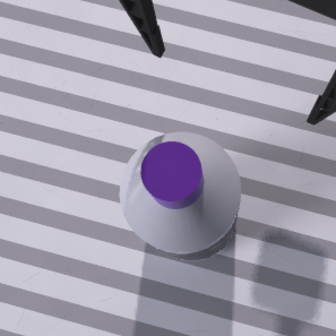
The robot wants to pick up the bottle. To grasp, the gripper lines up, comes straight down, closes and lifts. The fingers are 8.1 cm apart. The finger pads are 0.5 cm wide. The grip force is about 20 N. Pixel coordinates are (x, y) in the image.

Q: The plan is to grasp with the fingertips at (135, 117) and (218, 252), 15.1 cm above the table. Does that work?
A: Yes
